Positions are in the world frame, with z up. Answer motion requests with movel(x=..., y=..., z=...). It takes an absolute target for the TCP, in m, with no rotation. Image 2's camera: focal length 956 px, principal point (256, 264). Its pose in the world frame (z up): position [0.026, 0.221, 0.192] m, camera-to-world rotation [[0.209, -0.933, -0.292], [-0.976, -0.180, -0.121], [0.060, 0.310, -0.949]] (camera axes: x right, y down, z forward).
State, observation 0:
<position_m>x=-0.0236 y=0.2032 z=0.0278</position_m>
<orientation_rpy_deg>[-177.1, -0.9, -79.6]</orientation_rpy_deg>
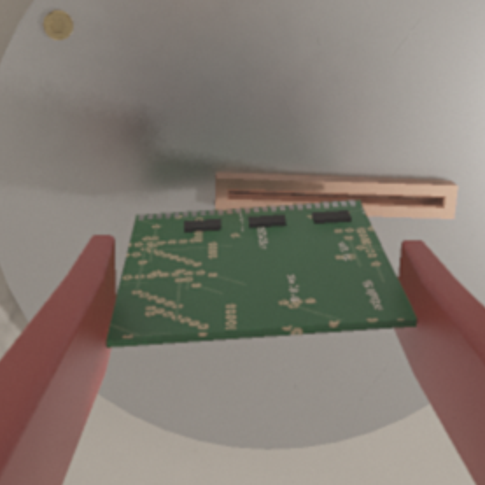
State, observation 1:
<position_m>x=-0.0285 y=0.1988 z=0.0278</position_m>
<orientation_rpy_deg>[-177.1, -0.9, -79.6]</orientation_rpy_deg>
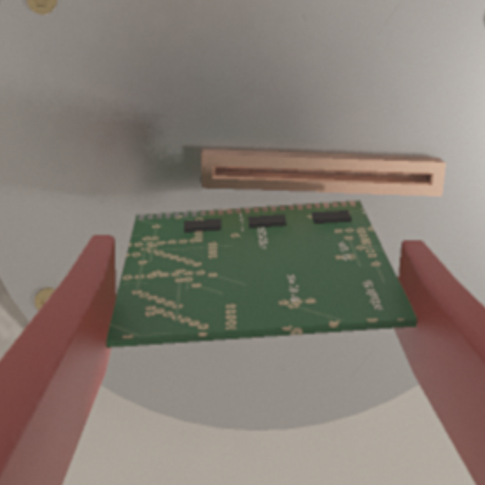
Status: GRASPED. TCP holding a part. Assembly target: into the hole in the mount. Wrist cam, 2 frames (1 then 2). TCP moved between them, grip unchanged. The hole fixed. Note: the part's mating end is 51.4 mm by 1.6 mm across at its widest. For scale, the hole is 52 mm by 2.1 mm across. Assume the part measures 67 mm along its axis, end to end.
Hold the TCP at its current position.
movel(x=-0.0285, y=0.1988, z=0.0278)

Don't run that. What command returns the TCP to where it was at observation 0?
movel(x=-0.0236, y=0.2032, z=0.0278)
